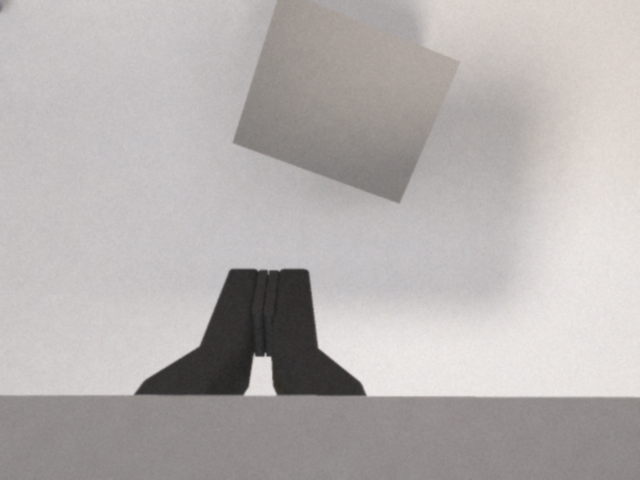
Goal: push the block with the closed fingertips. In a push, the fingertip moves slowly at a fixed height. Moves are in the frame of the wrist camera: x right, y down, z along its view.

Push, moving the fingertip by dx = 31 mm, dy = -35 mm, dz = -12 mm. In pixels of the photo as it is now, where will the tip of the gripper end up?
(421, 119)

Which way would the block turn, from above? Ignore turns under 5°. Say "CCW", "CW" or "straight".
CCW
